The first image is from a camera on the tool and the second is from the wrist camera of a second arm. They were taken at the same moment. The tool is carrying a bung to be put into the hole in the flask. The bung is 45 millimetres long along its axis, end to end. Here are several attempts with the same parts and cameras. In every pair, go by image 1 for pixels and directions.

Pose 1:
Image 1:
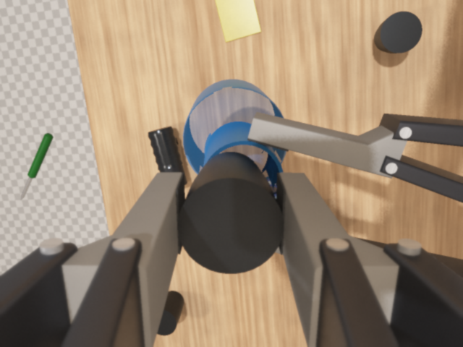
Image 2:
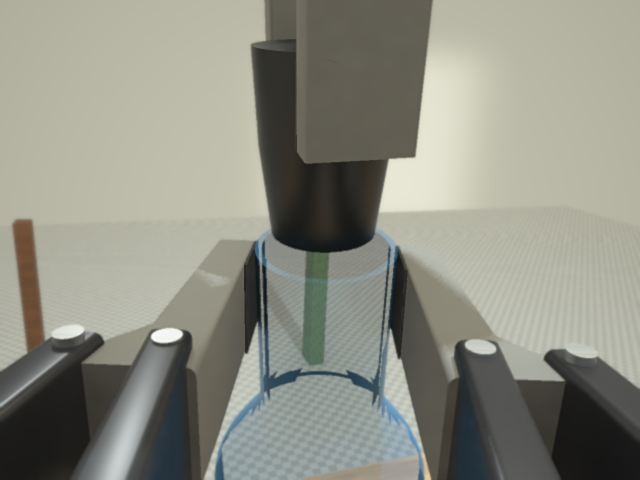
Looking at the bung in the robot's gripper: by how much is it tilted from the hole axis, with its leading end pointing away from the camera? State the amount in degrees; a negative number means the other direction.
0

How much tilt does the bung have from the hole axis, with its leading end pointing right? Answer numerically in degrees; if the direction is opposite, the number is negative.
2

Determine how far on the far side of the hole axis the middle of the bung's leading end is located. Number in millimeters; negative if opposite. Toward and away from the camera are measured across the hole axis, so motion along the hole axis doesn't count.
-1.2

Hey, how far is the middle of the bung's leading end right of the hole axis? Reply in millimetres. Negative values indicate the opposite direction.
-5.4

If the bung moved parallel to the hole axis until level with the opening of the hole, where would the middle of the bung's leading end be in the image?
(230, 180)

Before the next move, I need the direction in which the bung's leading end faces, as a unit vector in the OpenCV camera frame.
[0.00, -0.31, 0.95]

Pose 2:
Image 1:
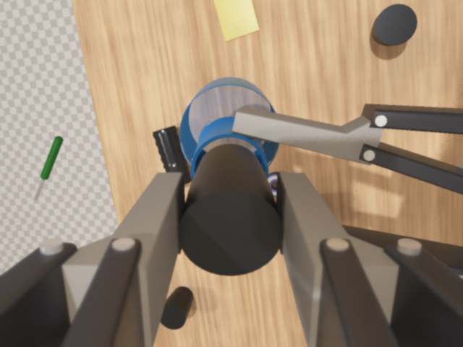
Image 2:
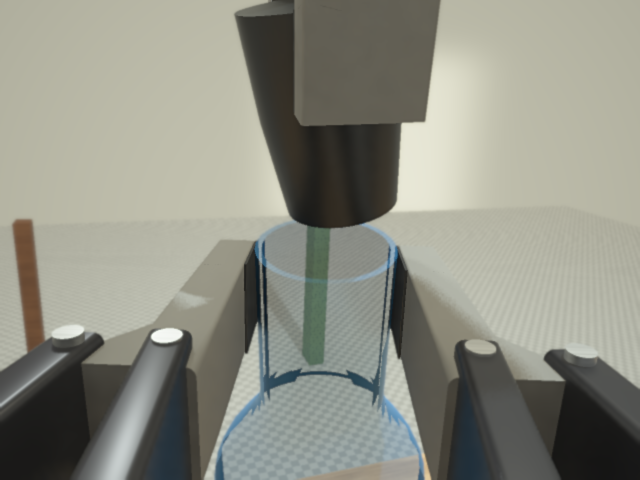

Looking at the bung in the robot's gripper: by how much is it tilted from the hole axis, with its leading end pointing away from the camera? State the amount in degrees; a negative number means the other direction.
-9

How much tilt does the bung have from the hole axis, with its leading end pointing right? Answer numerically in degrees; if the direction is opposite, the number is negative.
-1

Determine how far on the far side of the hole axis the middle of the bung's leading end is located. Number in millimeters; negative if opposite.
-3.6

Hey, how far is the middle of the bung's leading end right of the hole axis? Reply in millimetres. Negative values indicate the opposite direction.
0.0

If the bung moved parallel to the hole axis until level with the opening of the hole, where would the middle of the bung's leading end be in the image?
(229, 164)

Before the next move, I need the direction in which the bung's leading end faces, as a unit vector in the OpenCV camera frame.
[-0.01, -0.45, 0.89]

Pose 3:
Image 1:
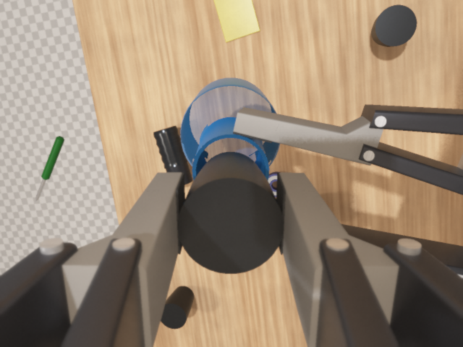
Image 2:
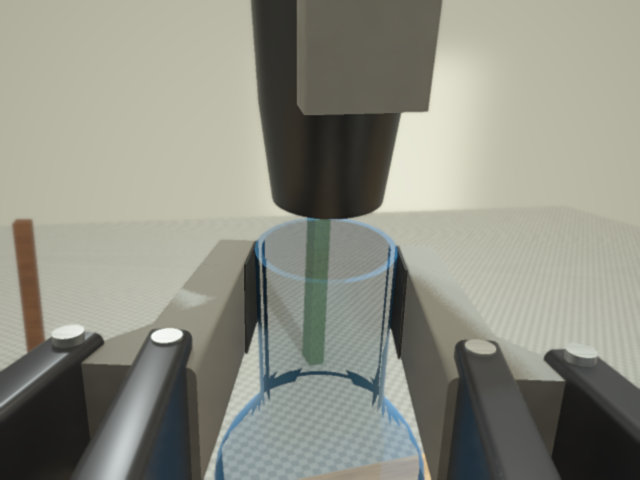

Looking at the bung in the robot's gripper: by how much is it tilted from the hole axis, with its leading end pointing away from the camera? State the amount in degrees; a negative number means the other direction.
0

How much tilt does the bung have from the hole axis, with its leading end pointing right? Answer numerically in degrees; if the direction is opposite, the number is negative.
0

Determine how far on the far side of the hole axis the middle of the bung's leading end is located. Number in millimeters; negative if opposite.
0.0

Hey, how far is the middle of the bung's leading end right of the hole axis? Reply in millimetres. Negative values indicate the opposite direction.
0.0

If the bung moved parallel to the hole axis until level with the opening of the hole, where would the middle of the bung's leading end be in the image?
(230, 172)

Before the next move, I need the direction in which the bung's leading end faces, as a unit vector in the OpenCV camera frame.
[0.00, -0.31, 0.95]

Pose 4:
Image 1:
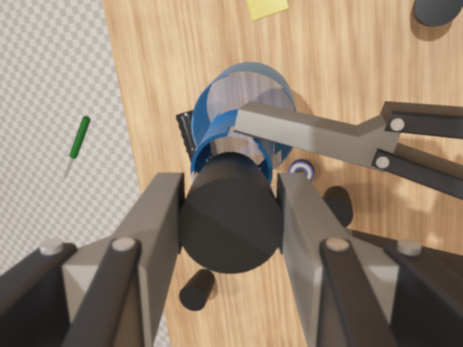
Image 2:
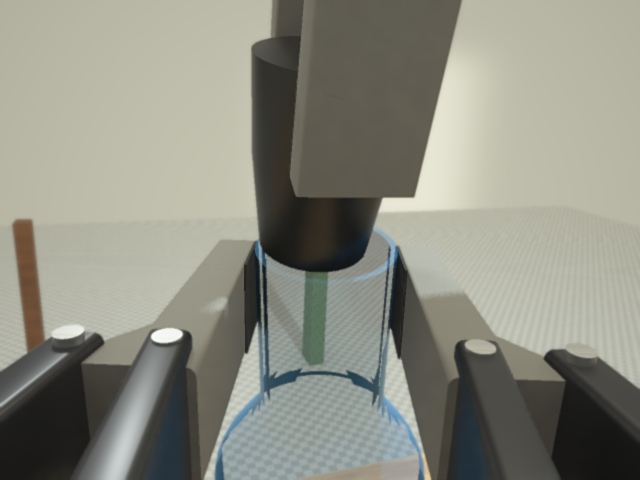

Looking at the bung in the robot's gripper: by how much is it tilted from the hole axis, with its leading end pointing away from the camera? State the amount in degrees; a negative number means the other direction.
5

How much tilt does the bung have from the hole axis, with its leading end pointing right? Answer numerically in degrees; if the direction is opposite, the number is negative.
-5

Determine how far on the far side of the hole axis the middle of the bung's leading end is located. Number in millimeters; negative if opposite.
3.3

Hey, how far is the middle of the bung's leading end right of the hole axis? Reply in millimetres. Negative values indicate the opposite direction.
0.9

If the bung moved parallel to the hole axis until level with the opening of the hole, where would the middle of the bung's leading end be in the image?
(231, 180)

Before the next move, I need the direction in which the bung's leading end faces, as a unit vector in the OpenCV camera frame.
[0.00, -0.31, 0.95]

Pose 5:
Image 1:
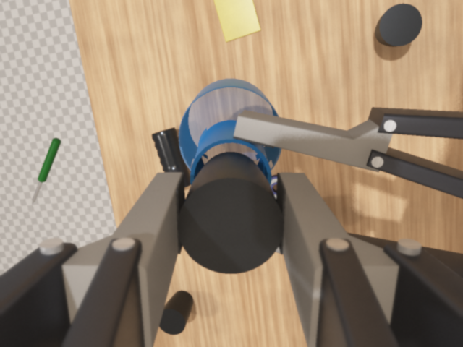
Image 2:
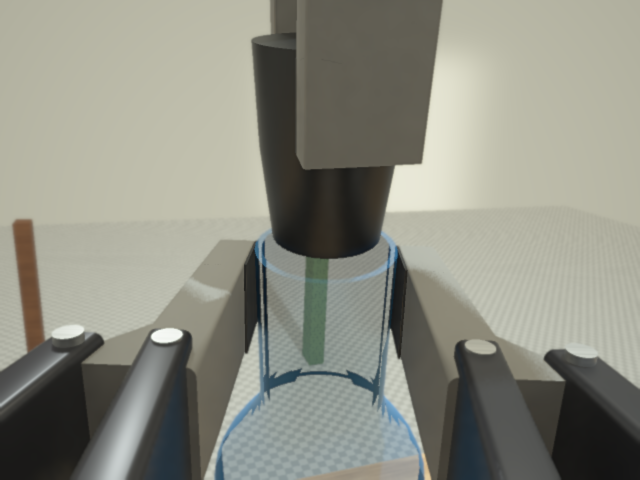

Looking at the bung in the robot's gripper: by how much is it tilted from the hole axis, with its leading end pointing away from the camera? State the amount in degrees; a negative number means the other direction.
0

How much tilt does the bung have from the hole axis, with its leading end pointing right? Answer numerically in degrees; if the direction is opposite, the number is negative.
0

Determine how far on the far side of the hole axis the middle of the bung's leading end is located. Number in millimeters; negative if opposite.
0.1

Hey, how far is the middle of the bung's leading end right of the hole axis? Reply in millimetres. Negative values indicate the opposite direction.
-0.1

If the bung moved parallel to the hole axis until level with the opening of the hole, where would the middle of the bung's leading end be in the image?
(230, 178)

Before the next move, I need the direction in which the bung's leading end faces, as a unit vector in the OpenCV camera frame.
[0.00, -0.31, 0.95]

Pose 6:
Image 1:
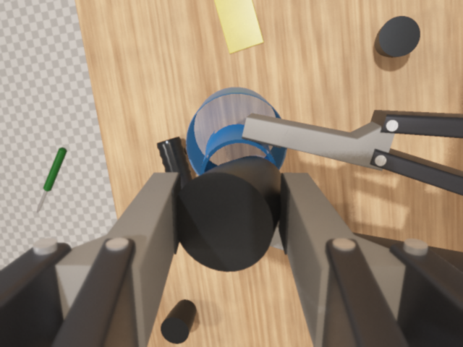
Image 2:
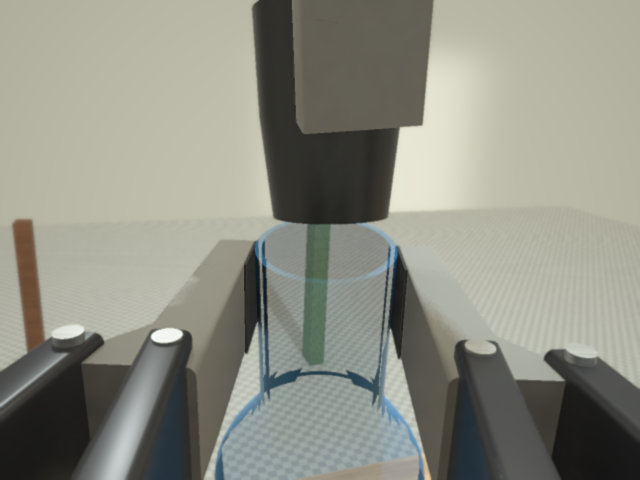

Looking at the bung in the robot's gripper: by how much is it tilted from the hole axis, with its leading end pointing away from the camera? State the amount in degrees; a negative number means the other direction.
4

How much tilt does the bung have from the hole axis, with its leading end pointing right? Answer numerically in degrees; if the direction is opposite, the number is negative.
16

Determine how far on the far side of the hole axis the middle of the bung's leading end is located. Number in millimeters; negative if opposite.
1.2

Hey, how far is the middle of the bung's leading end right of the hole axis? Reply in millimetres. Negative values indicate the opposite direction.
5.7

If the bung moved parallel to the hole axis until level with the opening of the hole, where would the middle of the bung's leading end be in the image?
(252, 179)

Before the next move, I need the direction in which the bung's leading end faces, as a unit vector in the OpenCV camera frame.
[0.28, -0.23, 0.93]
